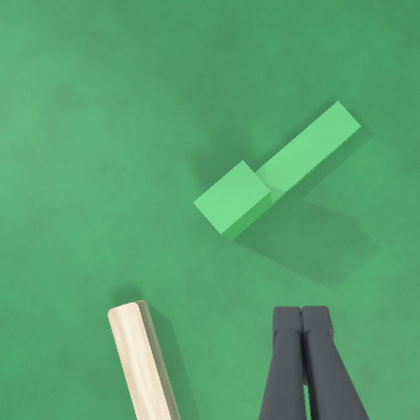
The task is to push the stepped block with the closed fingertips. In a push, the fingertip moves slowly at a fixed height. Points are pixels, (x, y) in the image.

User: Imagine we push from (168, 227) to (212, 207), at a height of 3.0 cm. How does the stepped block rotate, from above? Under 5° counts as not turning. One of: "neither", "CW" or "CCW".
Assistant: neither
